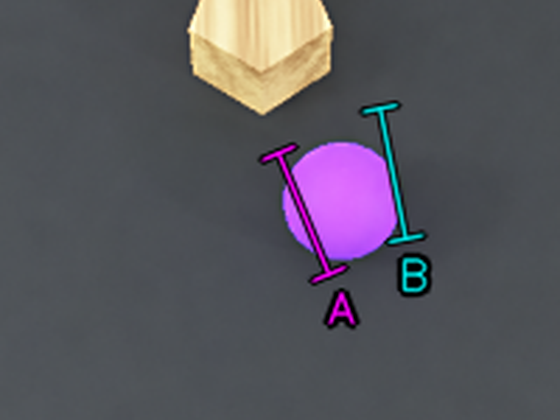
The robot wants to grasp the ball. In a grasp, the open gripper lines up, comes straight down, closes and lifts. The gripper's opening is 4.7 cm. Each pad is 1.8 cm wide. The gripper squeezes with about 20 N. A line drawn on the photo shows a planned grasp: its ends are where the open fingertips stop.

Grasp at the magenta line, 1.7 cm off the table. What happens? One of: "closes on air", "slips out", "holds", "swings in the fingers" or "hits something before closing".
holds
